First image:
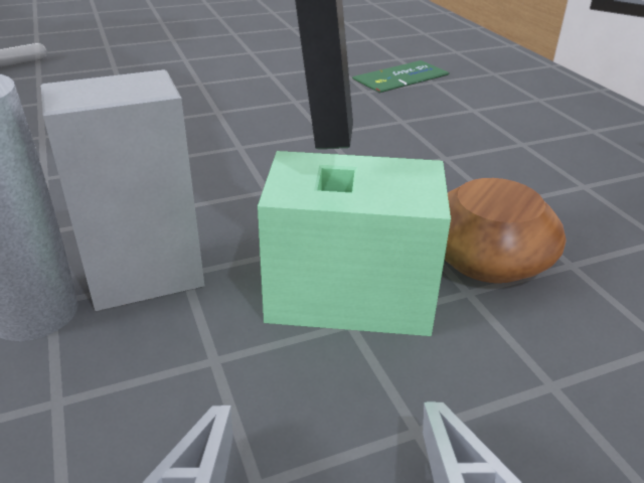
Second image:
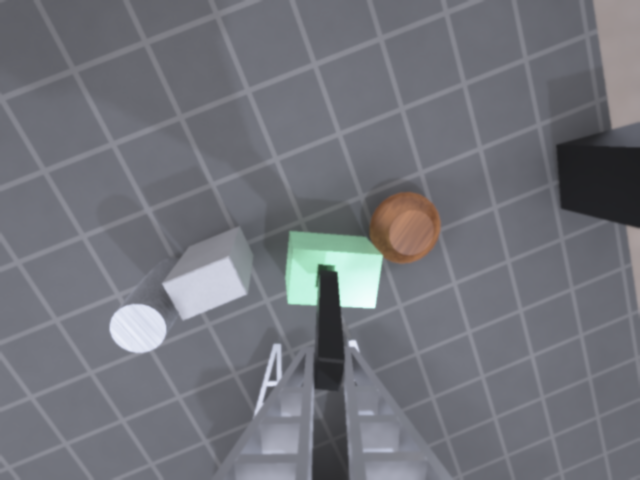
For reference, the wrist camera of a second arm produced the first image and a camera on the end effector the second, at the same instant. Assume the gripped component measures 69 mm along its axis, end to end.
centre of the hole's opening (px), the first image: [336, 178]
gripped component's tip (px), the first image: [335, 137]
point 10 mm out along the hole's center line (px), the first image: [337, 142]
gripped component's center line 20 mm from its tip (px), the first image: [326, 59]
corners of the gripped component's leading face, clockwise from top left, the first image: [323, 128], [350, 126], [347, 148], [318, 149]
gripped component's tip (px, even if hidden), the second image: [327, 281]
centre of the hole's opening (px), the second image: [325, 276]
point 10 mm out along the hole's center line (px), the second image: [328, 283]
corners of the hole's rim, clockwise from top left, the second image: [318, 264], [335, 265], [332, 288], [315, 287]
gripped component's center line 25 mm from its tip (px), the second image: [327, 306]
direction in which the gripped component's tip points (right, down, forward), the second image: [0.00, -0.32, 0.95]
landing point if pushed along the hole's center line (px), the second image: [324, 273]
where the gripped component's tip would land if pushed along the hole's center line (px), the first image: [333, 175]
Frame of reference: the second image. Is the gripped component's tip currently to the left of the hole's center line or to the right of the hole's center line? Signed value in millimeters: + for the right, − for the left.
-0.1
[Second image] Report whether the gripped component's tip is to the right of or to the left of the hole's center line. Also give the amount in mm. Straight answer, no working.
0.1 mm left
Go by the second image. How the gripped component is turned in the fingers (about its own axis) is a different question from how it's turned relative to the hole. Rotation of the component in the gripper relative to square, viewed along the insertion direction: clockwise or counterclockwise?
Clockwise
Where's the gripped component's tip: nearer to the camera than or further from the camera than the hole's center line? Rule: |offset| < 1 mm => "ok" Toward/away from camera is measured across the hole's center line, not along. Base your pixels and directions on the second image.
nearer
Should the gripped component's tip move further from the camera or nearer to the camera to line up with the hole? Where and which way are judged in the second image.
further
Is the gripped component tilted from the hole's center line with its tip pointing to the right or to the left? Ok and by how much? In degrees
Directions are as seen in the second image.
8° right
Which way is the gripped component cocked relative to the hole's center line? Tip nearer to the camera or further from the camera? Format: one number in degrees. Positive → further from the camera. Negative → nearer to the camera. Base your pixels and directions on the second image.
-1
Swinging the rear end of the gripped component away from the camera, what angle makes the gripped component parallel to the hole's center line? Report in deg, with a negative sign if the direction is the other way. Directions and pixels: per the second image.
-1
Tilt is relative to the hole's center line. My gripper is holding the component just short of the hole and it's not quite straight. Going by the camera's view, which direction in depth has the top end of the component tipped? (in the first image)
Toward the camera
